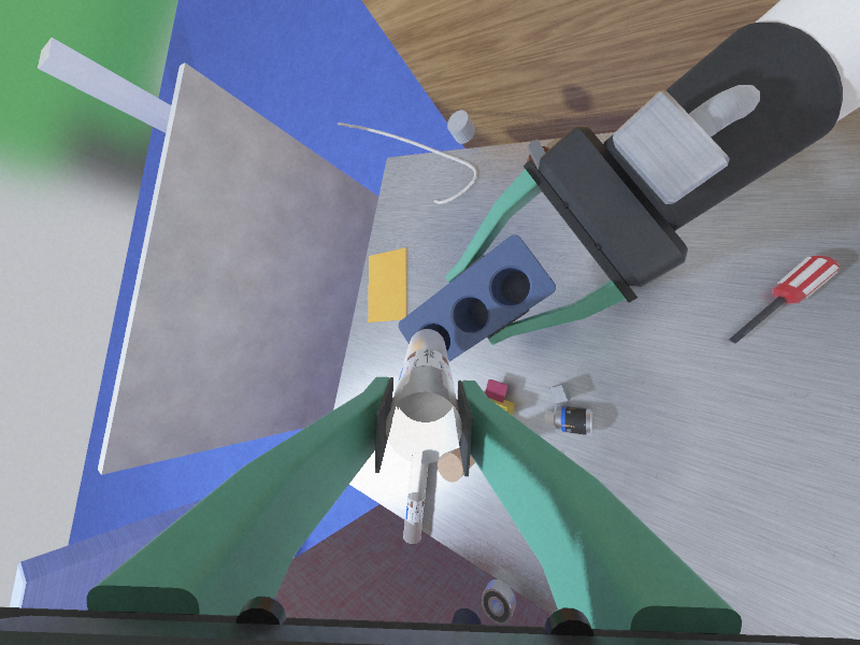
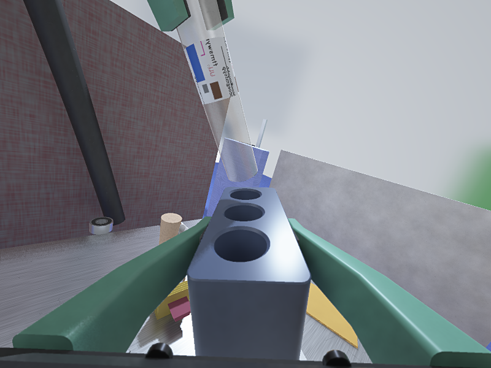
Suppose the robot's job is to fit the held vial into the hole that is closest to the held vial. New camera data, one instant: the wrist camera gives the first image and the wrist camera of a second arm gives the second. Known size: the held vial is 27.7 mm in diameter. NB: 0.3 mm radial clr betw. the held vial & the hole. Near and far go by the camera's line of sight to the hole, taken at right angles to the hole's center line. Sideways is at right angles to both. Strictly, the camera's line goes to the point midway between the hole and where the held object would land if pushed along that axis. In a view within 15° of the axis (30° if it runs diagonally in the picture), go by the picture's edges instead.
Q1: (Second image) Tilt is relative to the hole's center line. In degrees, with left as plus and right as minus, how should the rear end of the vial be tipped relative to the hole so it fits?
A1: -15°

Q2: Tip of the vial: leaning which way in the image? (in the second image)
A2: Right

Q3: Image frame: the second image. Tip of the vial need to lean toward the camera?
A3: Yes

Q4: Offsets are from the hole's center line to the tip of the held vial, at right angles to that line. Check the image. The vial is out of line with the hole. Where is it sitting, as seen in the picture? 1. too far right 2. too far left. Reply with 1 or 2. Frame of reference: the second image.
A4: 2

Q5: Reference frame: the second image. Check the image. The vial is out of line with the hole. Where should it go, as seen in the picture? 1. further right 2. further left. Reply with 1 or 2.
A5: 1

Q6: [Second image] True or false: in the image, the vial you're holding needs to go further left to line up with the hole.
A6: False
